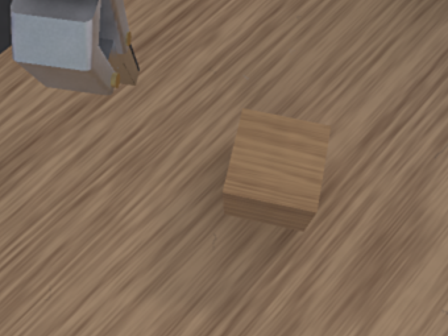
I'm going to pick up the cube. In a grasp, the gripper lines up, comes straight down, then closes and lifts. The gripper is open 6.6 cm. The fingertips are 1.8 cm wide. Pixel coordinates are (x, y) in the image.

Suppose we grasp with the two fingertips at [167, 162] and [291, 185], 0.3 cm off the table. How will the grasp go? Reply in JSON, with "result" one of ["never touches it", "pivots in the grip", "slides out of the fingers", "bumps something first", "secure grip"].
{"result": "bumps something first"}
